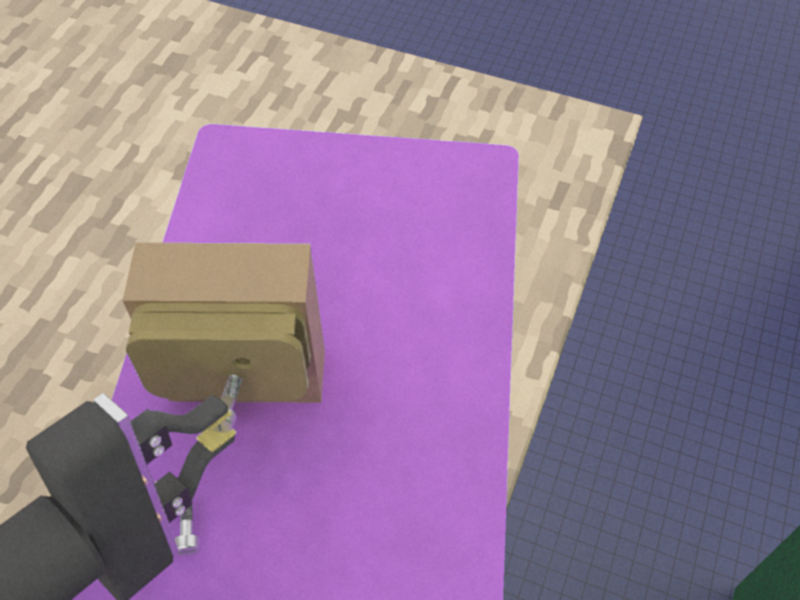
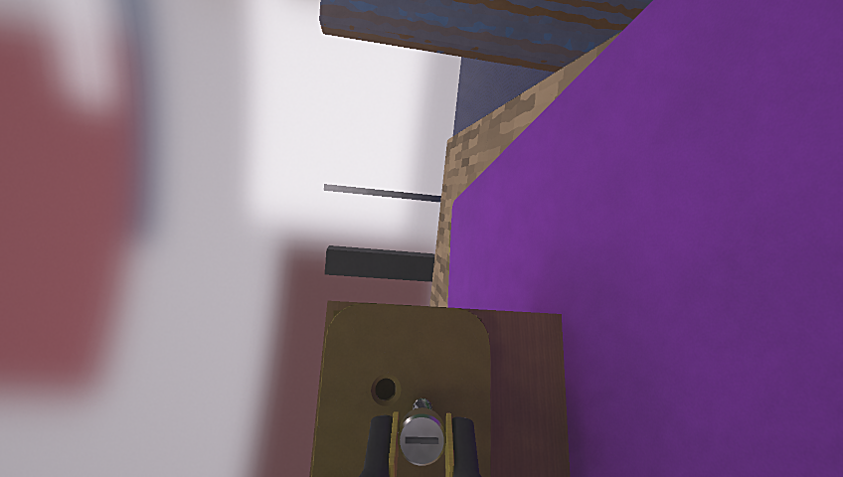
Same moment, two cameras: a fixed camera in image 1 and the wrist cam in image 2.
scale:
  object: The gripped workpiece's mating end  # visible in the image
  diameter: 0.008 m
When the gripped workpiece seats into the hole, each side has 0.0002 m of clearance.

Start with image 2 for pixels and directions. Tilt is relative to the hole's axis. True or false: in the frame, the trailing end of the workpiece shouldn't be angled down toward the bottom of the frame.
True

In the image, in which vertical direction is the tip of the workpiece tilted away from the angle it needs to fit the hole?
Up

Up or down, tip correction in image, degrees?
Down 7°

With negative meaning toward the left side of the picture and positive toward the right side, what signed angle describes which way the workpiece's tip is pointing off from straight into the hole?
+11°

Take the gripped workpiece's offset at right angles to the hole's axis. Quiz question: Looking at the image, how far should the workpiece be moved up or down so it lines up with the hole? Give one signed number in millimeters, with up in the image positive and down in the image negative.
+6.9 mm

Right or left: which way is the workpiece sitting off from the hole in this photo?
right

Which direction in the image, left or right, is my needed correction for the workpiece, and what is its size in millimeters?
Left, 14.3 mm

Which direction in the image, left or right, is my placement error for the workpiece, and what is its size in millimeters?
Right, 14.3 mm
